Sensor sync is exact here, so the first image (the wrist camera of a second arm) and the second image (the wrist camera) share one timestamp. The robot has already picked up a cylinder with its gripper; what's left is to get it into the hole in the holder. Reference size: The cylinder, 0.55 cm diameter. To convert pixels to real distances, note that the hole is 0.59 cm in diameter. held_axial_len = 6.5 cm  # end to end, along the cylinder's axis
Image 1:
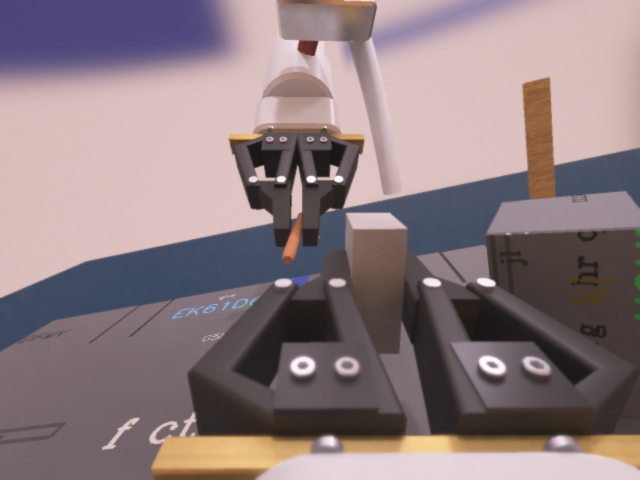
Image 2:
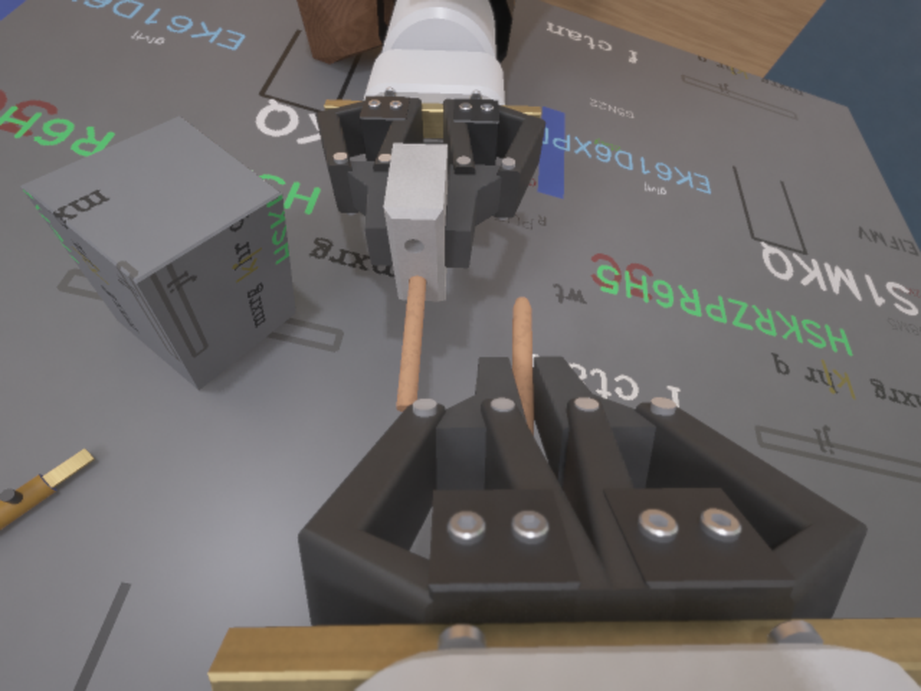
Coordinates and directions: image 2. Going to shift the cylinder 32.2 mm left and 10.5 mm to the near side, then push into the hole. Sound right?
No. Swing the cylinder's tail end 3° right and 6° to the far side, pivoting on its tip. Then make that move, and slide it straight in.
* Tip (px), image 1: [287, 259]
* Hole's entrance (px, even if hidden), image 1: [366, 244]
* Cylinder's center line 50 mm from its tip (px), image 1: [299, 224]
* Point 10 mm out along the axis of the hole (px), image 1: [363, 238]
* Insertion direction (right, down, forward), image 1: [0.00, 0.26, -0.97]
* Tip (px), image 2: [522, 301]
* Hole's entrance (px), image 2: [414, 246]
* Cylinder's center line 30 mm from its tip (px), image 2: [522, 387]
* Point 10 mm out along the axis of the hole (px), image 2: [411, 273]
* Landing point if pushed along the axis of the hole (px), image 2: [520, 271]
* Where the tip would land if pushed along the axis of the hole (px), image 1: [284, 268]
